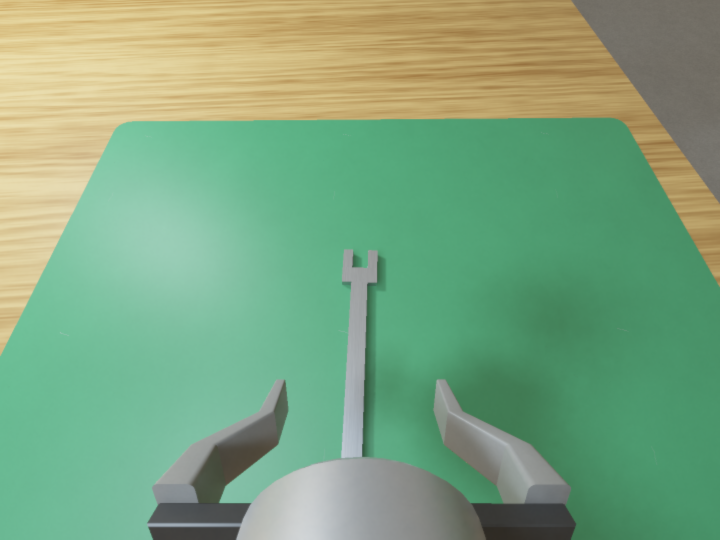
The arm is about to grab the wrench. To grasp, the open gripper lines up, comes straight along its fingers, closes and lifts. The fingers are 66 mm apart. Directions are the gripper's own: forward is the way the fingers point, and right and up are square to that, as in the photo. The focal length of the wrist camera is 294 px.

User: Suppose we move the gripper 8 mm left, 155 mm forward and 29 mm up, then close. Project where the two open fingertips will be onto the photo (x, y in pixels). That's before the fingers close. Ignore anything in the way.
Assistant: [315, 244] and [387, 244]

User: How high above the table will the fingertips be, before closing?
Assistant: 24 mm

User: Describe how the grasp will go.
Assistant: The fingers miss it, and close on air.
